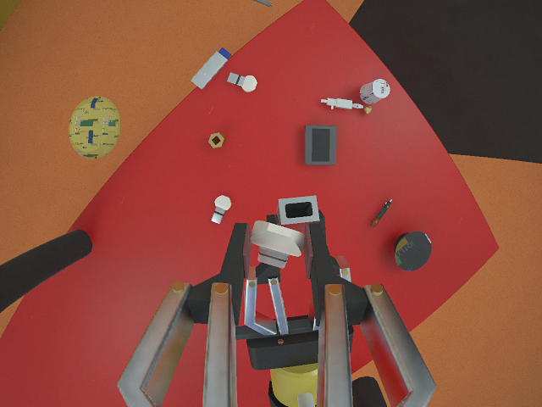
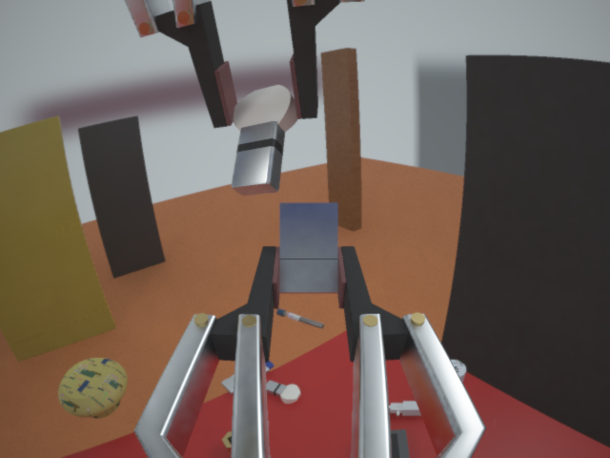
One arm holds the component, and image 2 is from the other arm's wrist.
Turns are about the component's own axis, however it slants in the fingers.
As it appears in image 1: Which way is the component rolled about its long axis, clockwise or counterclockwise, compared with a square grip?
Clockwise
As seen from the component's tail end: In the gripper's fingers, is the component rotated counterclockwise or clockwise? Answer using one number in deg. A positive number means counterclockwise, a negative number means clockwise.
-16
